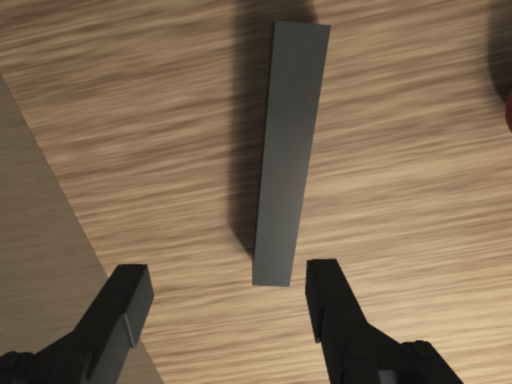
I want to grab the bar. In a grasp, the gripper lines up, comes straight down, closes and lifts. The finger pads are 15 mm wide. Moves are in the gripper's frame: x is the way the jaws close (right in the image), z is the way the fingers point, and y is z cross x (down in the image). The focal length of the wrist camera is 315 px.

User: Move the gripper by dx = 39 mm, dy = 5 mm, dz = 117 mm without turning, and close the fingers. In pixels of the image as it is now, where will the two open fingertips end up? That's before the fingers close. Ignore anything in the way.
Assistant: [254, 168] and [333, 166]

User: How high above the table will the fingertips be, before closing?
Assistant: 11 mm

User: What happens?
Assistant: It's held firmly, and lifts cleanly.
